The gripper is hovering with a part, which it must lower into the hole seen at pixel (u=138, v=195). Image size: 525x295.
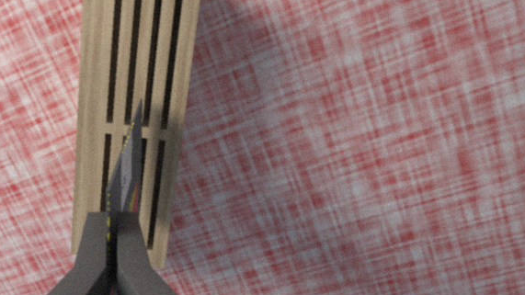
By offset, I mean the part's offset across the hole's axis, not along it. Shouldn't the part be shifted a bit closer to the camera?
No

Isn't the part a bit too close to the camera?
Yes

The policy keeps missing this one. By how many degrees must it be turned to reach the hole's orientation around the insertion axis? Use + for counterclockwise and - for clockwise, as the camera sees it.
-4.1°

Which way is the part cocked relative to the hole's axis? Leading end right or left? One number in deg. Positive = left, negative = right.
0.0
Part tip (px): (140, 158)
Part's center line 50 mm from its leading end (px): (125, 215)
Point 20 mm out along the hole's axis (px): (133, 217)

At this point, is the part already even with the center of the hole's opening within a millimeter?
No
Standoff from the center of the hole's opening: 2.9 mm
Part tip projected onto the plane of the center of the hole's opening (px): (140, 156)
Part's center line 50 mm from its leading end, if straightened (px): (125, 215)
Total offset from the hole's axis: 19.4 mm
